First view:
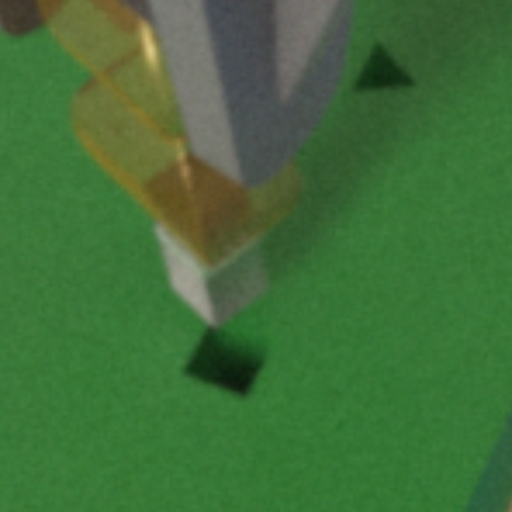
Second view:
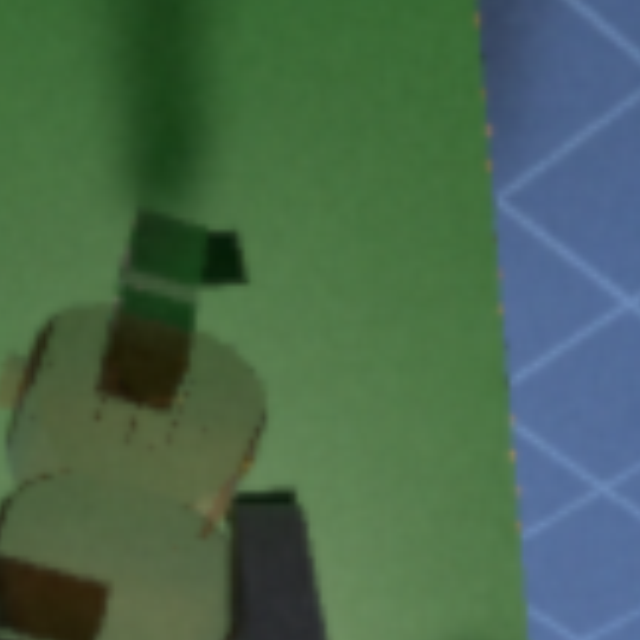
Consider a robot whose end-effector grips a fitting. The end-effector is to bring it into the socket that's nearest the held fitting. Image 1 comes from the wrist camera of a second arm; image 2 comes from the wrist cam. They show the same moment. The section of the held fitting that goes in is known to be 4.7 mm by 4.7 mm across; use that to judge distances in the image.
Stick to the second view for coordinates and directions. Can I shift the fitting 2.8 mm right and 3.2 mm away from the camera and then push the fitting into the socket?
Not yet. Tilt the fitting's tail end 5° right, pivoting on its leading end. Twist it 25° counterclockwise, as seen from its tail end. Then make that move, and push it straight in.
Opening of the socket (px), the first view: (229, 356)
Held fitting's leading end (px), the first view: (221, 289)
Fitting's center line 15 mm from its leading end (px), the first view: (188, 160)
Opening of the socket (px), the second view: (206, 260)
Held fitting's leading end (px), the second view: (164, 242)
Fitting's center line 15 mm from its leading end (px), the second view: (136, 408)
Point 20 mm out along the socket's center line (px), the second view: (206, 493)
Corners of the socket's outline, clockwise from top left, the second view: (164, 237), (237, 229), (248, 283), (176, 290)
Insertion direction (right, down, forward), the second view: [0.07, -0.58, 0.81]
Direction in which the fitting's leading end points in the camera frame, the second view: [0.15, -0.57, 0.81]
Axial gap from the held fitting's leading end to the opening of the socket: 1.9 mm
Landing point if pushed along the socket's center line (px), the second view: (165, 223)
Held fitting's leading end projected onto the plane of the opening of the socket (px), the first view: (223, 302)
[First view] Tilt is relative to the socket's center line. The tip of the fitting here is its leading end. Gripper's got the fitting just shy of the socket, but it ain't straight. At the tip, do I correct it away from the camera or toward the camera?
Away
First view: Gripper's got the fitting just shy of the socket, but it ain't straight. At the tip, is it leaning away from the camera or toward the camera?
Toward
